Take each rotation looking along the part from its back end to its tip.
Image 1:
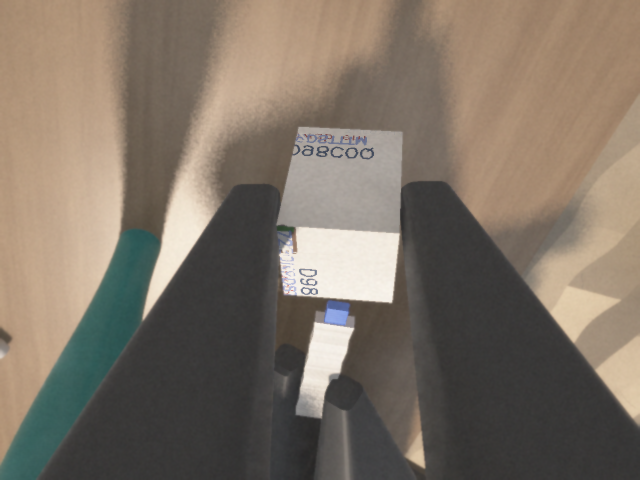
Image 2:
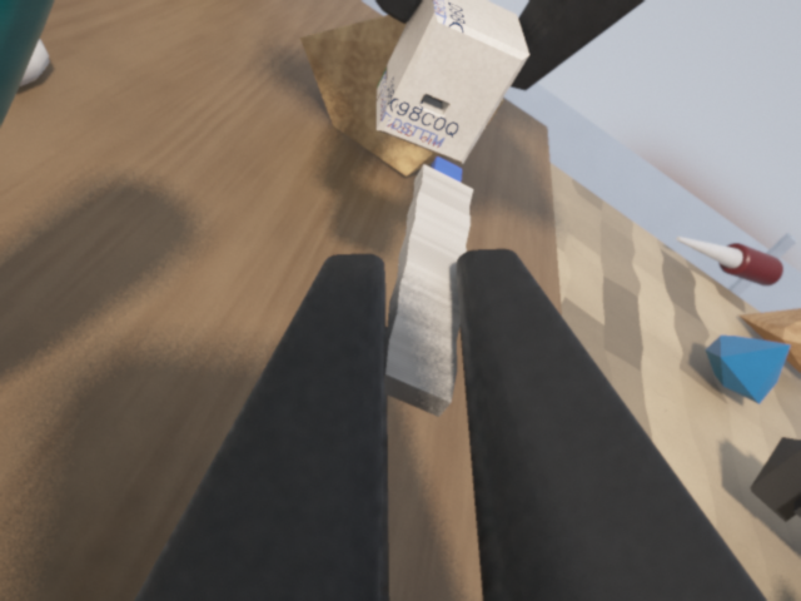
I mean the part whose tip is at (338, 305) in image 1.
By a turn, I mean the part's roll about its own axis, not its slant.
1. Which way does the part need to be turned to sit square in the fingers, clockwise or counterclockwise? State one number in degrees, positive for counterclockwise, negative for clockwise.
+28
